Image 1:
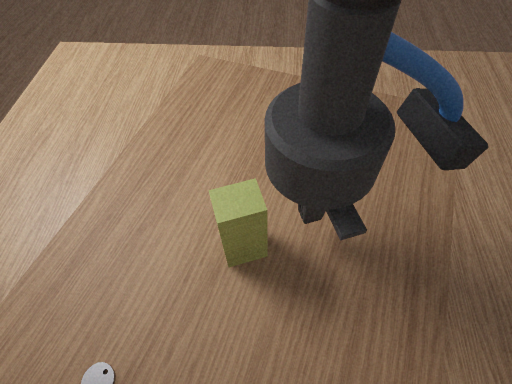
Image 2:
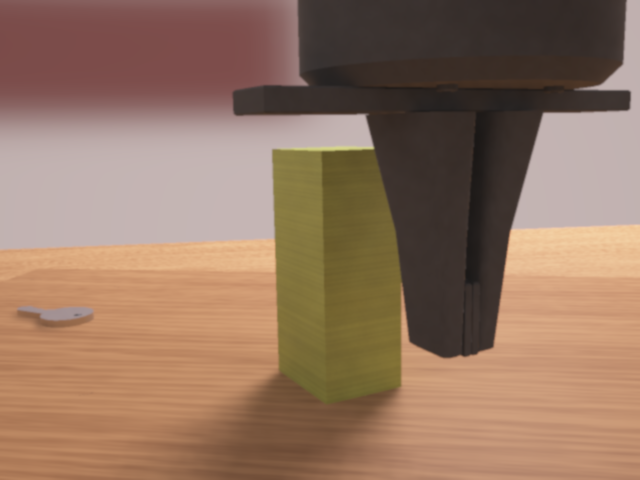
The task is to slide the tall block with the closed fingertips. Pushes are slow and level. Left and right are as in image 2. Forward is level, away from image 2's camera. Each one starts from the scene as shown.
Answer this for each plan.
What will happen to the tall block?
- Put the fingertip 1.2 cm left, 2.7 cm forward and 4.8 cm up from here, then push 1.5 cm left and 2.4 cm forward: It starts to tip over.
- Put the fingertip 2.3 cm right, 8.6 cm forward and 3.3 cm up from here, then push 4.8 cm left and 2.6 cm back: It starts to tip over.
